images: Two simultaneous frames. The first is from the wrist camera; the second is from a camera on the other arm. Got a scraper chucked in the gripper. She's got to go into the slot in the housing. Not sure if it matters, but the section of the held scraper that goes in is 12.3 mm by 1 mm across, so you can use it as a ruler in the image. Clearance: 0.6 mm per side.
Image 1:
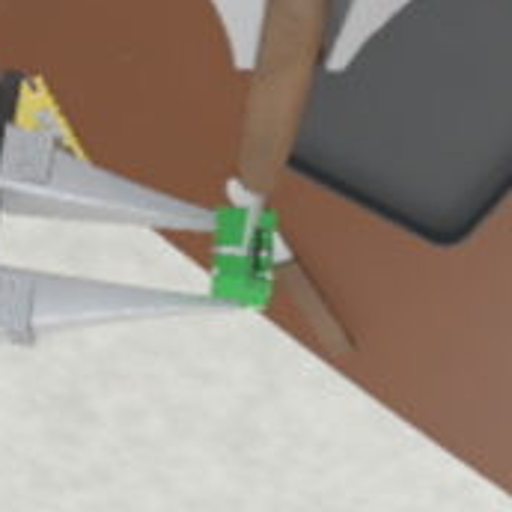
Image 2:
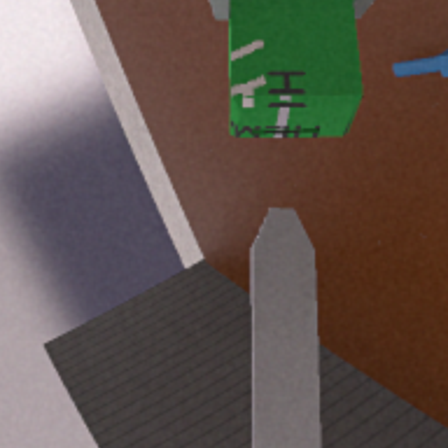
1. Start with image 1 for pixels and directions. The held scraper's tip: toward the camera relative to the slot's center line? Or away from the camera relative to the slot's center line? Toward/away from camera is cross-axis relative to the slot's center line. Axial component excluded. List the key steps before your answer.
Image 1: leading end at [249, 238], slot at [257, 249]
Image 2: leading end at [282, 208], slot at [285, 131]
Let g be the gap along the axis, d the offset away from image 1's camera, and s the offset to the right in image 1
s ≈ -2.9 mm
In image 1 it looks 2.6 mm out along the axis: 0.26 g + 0.96 d + 0.02 s = 2.6
In image 2 it looks 14.7 mm out along the axis: 0.92 g + 0.09 d + 0.37 s = 14.7
Solving: g = 17.3 mm, d = -1.9 mm
=> toward
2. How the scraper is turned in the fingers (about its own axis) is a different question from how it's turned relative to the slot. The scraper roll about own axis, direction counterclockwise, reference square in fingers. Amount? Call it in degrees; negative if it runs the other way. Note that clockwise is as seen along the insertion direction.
-21
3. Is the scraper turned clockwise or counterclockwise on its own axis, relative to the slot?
clockwise
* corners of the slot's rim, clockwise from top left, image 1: [255, 227], [262, 228], [259, 270], [252, 269]
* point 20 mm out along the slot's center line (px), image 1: [261, 231]
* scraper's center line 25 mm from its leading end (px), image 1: [254, 213]
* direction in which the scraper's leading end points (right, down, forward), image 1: [-0.02, 0.47, 0.88]
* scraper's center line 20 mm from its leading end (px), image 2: [284, 313]
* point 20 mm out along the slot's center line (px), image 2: [289, 226]
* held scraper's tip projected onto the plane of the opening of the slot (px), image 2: [279, 125]
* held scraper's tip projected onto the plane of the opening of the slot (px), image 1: [246, 253]
